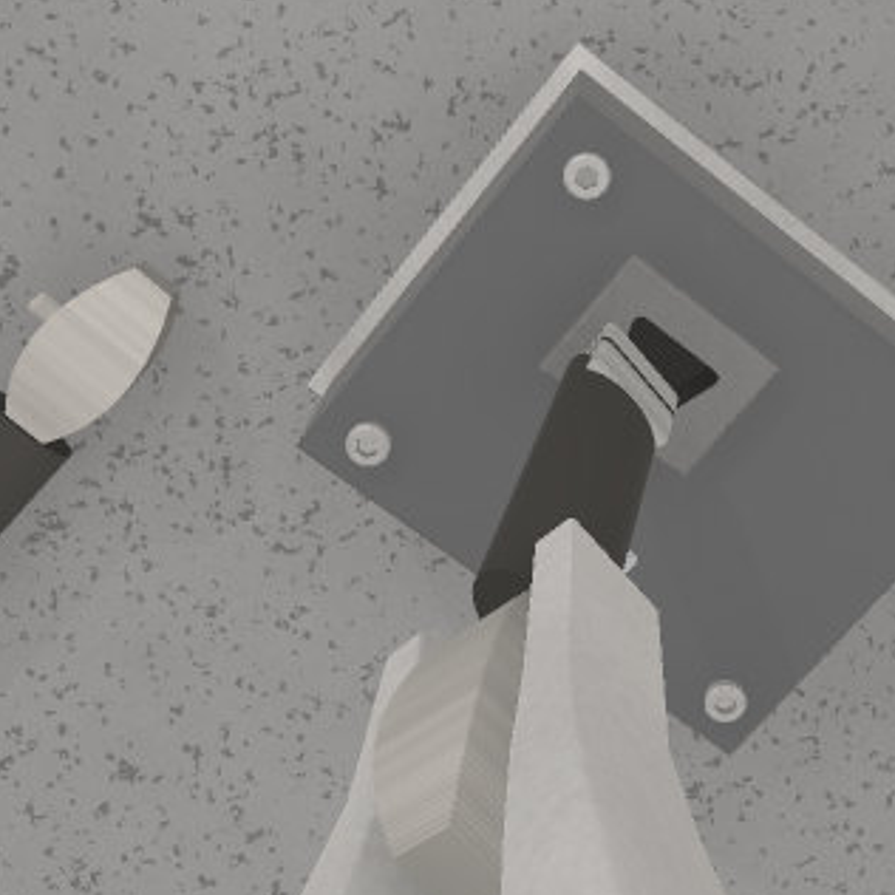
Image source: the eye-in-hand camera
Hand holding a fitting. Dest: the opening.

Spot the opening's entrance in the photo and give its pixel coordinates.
x=659, y=370

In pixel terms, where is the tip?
x=621, y=376

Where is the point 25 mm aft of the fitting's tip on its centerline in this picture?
x=574, y=514

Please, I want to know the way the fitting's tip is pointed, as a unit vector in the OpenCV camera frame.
[0.16, -0.35, 0.92]

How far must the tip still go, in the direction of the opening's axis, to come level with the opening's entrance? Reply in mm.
3.4 mm

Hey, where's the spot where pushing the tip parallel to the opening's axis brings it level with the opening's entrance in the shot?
x=621, y=364

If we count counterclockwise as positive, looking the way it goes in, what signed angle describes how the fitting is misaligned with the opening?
-12°

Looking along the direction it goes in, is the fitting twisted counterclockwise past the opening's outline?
No.

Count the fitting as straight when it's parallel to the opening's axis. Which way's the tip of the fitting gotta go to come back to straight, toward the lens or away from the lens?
Away

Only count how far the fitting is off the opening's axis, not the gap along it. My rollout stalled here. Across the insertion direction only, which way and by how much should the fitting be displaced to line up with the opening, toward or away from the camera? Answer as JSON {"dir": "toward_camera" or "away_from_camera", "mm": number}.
{"dir": "away_from_camera", "mm": 0.9}

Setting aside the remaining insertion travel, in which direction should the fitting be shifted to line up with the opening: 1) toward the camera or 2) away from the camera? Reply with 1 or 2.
2

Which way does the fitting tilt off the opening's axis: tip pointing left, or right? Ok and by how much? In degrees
10 deg right

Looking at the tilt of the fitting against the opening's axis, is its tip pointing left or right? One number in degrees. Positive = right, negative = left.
+10
